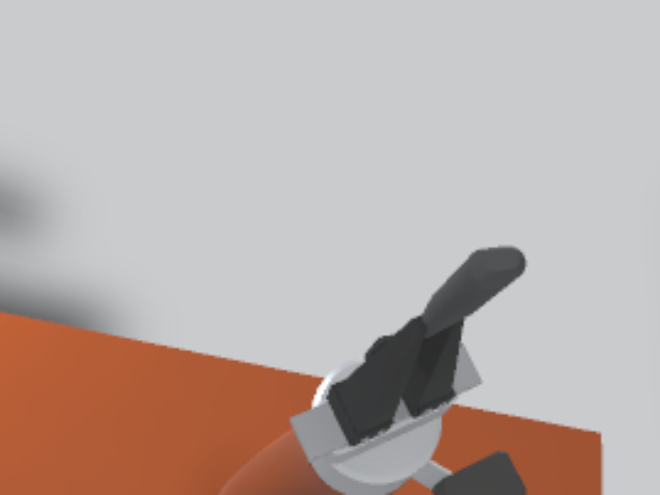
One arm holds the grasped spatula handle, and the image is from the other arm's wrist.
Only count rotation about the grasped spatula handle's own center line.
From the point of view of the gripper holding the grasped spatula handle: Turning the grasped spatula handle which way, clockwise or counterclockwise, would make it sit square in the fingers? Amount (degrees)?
clockwise, 14°
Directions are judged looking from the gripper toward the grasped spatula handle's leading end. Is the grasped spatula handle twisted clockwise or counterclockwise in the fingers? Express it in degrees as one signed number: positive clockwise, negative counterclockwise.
-14
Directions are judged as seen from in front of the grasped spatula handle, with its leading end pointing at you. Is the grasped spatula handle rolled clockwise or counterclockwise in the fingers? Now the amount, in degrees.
clockwise, 14°
